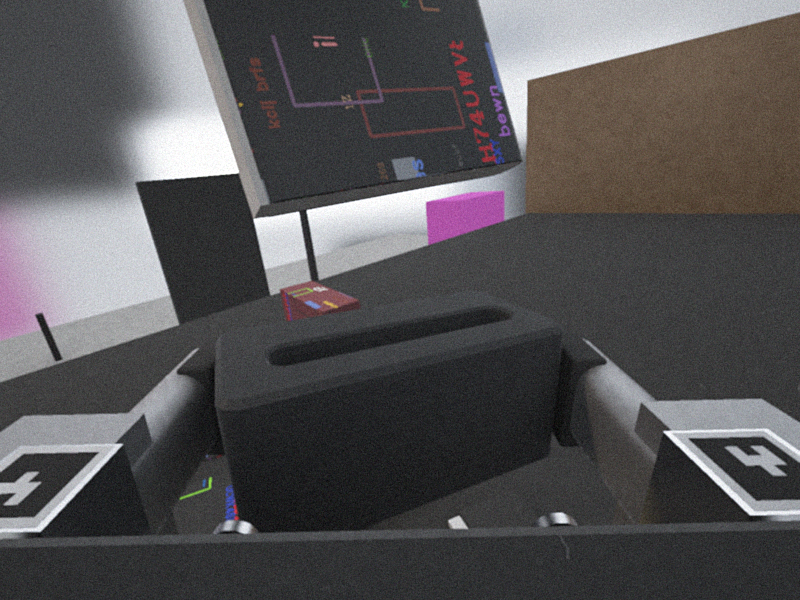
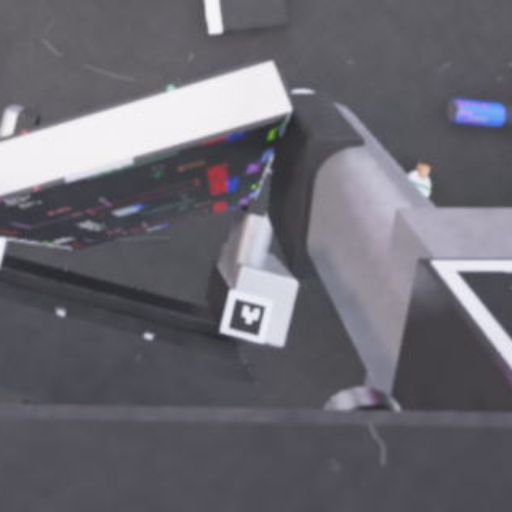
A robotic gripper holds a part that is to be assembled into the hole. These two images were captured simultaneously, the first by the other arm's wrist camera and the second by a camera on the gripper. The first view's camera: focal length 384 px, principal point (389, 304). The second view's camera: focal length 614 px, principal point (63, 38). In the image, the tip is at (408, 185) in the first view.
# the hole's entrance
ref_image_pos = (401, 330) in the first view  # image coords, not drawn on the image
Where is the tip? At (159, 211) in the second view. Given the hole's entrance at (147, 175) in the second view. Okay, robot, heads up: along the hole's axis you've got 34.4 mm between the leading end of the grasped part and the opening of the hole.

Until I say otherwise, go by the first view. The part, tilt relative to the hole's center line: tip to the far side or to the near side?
Near side

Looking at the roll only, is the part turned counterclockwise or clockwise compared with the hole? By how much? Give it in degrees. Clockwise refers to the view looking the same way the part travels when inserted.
7° counterclockwise

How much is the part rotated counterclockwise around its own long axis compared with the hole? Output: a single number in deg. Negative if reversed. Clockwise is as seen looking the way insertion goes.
7

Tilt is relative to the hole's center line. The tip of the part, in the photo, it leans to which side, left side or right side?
right

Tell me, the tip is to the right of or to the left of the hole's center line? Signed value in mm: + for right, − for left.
2.4

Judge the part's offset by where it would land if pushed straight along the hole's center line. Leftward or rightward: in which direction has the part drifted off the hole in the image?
Rightward

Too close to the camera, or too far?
Too close.

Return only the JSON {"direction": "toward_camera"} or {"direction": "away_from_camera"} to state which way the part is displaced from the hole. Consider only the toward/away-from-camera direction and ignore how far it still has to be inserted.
{"direction": "toward_camera"}

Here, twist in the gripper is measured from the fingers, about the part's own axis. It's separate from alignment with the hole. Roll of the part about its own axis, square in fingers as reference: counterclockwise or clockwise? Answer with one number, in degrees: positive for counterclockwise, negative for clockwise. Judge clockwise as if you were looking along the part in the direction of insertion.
14
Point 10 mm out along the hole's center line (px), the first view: (400, 292)
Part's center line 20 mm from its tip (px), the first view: (380, 90)
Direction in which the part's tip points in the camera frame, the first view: [0.29, 0.95, 0.06]
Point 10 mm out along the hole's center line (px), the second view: (149, 180)
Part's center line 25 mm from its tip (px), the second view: (150, 203)
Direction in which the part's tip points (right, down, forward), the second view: [0.24, 0.34, 0.91]
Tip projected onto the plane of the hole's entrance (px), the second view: (149, 190)
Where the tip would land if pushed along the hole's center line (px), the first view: (411, 338)
